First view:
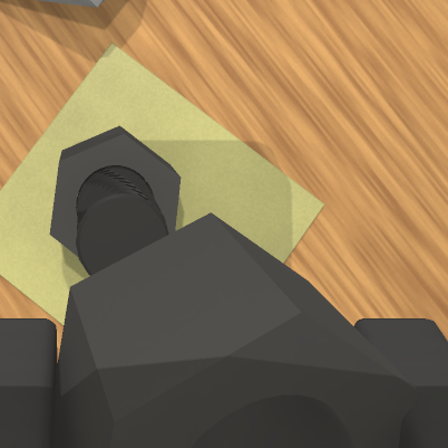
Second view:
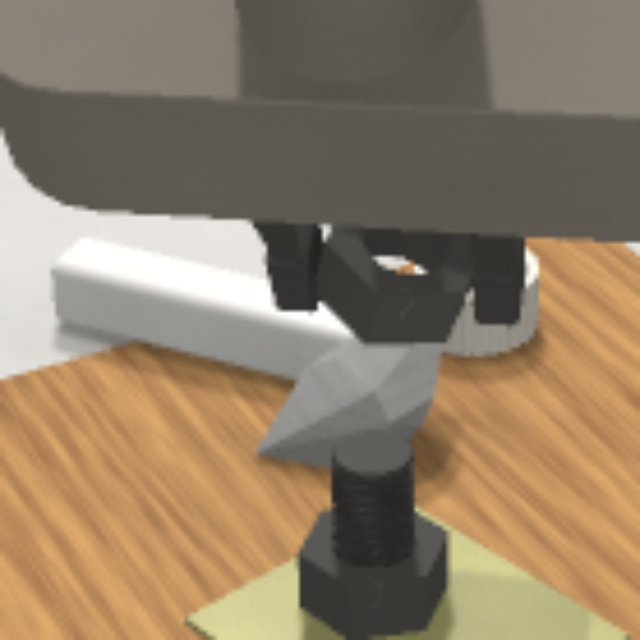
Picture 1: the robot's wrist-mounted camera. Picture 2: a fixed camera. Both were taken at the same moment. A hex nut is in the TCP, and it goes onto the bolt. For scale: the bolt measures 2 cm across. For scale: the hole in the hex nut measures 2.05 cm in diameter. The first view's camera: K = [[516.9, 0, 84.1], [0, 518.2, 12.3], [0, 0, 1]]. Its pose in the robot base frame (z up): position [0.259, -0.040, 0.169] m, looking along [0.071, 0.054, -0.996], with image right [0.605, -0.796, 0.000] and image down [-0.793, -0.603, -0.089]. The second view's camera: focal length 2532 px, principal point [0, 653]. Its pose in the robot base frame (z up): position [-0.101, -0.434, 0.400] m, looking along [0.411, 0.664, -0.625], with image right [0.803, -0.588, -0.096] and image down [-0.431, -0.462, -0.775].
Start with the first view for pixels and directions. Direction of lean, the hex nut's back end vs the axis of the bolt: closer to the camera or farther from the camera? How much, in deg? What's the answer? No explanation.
Farther, 18°
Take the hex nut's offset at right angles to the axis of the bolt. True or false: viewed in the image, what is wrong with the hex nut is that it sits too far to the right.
True
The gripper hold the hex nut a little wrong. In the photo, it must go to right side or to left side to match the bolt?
Left side
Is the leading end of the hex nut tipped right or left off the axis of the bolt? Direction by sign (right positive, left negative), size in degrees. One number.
-10
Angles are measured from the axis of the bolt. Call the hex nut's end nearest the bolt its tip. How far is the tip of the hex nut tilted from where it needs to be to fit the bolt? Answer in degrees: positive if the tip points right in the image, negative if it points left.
-10°
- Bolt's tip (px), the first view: [123, 242]
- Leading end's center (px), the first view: [182, 349]
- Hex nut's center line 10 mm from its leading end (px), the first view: [222, 423]
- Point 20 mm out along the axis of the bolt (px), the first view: [132, 283]
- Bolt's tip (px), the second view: [372, 451]
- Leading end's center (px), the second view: [391, 290]
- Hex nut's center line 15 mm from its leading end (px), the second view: [405, 245]
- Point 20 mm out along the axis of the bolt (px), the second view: [372, 380]
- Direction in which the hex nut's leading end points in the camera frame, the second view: [-0.08, 0.55, 0.83]
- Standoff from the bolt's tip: 43.2 mm
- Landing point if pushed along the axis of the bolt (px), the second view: [391, 448]
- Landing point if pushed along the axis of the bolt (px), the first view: [143, 233]
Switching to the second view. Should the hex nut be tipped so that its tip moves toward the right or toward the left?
Its tip should move toward the right.
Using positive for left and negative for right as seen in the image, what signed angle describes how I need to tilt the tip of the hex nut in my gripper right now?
-12°
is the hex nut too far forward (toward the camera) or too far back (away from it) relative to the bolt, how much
too far back, 1.0 mm
